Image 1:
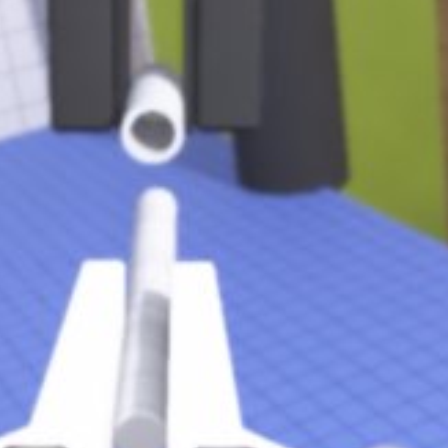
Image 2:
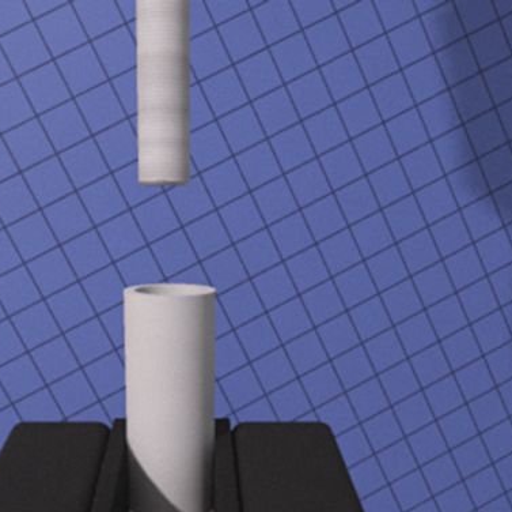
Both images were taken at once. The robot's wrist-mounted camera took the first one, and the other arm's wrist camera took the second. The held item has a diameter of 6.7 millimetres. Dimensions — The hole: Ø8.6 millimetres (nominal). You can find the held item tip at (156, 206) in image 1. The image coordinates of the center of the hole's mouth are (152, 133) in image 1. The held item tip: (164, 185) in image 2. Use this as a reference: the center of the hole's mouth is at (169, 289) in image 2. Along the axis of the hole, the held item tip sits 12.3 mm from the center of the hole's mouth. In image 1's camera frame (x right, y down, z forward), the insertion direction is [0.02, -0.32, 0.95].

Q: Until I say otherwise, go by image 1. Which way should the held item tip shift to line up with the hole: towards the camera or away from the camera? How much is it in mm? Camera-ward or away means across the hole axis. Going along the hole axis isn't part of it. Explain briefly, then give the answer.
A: Image 1: tip at (156, 206), hole at (152, 133)
Image 2: tip at (164, 185), hole at (169, 289)
Let g be the gap along the axis, d the offset away from image 1's camera, and s the offset to the right in image 1
s ≈ 1.8 mm
In image 1 it looks 12.6 mm out along the axis: 0.25 g + 0.97 d - 0.02 s = 12.6
In image 2 it looks 13.5 mm out along the axis: 0.99 g + 0.13 d + 0.02 s = 13.5
Solving: g = 12.3 mm, d = 9.9 mm
Answer: Towards, 9.9 mm

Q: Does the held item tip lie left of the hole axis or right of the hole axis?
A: Right
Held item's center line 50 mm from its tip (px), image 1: (147, 333)
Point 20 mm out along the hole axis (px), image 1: (149, 162)
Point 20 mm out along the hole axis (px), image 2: (168, 115)
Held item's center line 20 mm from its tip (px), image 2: (163, 20)
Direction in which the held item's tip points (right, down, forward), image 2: [0.00, 0.98, 0.20]
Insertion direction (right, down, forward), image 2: [0.00, 0.97, 0.24]
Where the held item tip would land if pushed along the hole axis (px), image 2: (165, 279)
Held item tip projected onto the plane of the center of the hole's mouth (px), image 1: (157, 185)
